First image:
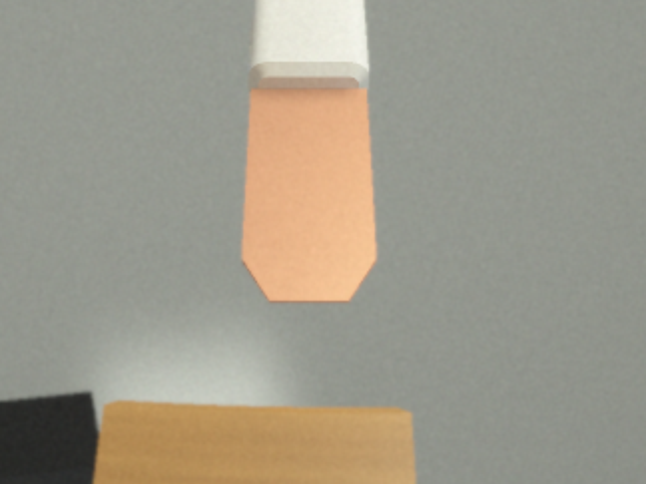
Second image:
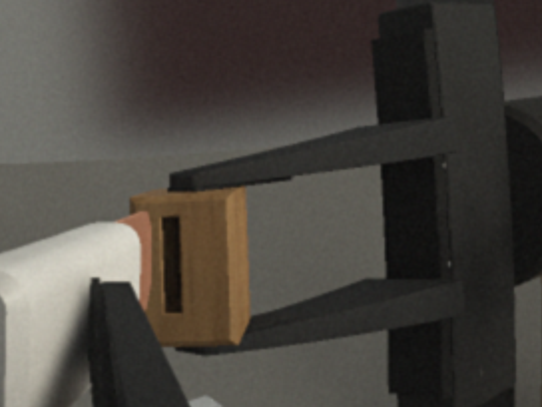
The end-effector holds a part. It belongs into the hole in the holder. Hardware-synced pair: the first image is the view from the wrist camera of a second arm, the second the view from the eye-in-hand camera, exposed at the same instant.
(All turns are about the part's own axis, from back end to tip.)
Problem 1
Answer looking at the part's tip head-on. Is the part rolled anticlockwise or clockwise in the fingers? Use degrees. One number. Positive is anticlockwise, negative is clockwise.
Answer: -0.5
